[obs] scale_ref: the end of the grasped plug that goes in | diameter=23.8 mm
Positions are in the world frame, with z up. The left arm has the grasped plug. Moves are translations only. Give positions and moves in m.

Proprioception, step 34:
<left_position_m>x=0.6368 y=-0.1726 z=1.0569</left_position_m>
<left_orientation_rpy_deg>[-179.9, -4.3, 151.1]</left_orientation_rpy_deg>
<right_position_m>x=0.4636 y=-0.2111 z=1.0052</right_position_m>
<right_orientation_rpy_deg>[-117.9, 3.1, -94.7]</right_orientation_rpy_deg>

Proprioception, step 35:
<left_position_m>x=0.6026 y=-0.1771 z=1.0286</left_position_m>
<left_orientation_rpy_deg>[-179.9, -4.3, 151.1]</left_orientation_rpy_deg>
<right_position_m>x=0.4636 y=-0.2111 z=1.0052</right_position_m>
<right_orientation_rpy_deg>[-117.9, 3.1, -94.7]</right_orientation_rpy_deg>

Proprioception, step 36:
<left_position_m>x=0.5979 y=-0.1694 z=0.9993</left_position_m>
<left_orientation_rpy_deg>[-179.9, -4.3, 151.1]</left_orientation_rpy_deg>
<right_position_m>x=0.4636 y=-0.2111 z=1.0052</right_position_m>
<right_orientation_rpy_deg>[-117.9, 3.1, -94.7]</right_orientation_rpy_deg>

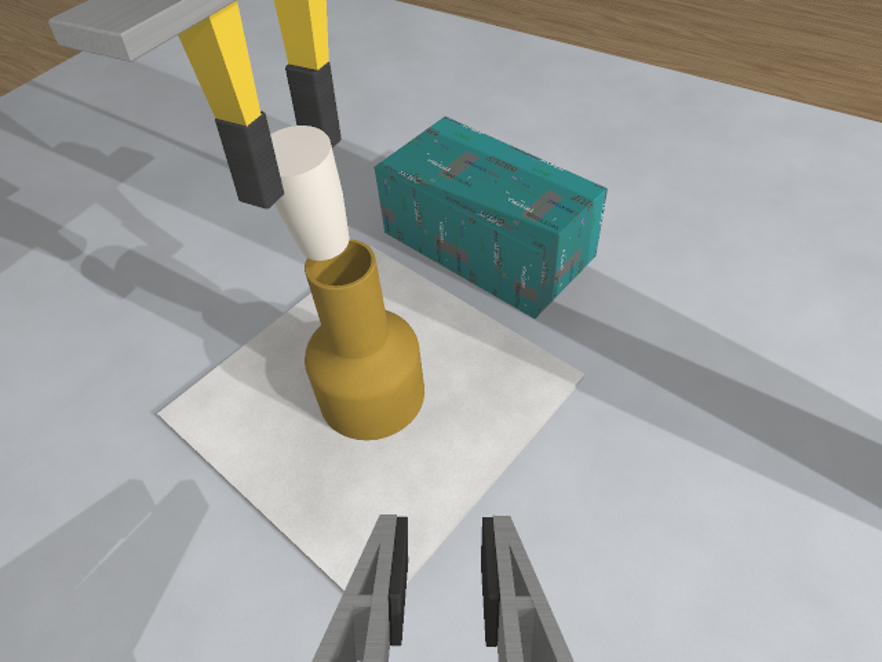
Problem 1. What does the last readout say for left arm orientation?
[-179.9, -4.3, 151.1]

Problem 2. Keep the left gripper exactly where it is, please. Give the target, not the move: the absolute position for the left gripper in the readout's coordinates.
x=0.5979 y=-0.1694 z=0.9993
